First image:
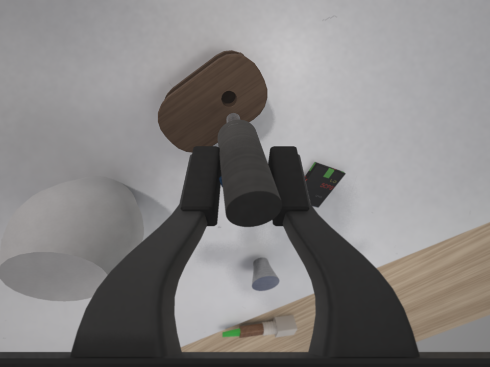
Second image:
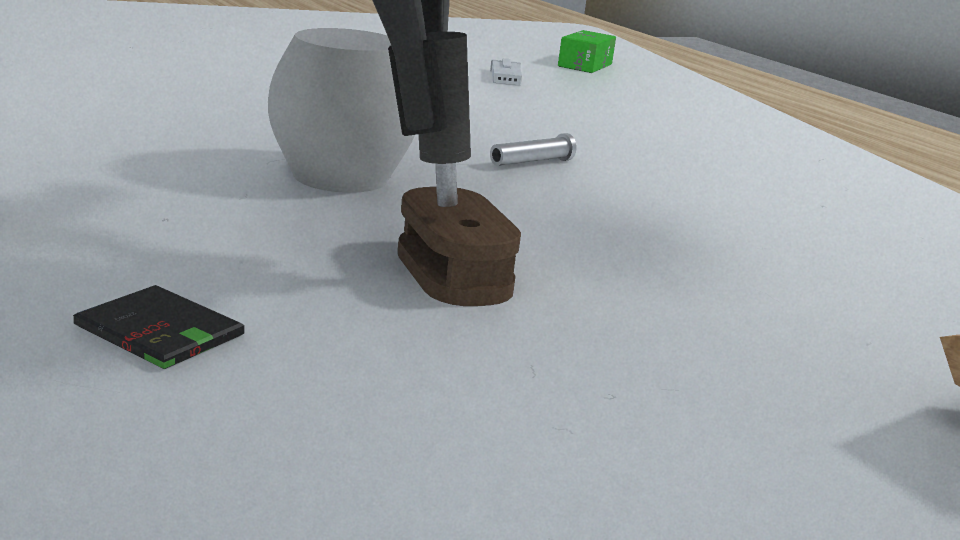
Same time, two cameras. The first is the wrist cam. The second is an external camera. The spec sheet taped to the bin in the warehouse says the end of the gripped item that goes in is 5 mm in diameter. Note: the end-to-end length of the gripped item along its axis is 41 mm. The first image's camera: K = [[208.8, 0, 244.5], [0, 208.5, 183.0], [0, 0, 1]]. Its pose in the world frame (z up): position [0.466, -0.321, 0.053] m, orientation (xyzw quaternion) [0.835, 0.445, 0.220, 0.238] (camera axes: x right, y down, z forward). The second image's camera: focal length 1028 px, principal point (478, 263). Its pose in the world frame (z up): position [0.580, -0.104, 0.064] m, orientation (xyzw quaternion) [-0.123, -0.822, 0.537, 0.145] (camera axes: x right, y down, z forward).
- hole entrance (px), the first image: (229, 99)
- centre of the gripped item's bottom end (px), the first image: (233, 119)
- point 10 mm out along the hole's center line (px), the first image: (232, 107)
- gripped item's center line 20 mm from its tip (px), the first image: (240, 152)
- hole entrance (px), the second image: (469, 222)
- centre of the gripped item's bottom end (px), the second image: (447, 204)
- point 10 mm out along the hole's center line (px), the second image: (473, 184)
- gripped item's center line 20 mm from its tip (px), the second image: (443, 124)
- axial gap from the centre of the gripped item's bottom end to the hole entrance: 4.3 mm
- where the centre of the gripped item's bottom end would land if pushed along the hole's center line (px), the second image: (445, 220)
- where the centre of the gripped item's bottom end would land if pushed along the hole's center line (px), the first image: (231, 115)

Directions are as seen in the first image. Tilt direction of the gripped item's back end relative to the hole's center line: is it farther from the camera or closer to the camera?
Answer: farther

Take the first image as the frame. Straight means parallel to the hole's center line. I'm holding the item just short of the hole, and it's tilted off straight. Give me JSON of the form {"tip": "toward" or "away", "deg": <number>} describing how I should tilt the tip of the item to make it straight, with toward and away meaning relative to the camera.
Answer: {"tip": "away", "deg": 8}

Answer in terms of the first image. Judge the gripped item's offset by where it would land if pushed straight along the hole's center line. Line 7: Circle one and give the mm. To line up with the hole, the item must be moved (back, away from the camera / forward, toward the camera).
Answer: Forward, toward the camera, 5.8 mm

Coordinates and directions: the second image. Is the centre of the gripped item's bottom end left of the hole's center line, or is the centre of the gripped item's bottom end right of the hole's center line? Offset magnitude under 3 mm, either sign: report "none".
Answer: left

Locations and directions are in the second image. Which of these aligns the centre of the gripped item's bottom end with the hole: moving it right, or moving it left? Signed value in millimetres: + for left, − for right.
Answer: -5.8

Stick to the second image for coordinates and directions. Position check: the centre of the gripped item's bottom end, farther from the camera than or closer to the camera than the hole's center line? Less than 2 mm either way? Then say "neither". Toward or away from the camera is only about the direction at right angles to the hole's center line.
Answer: neither
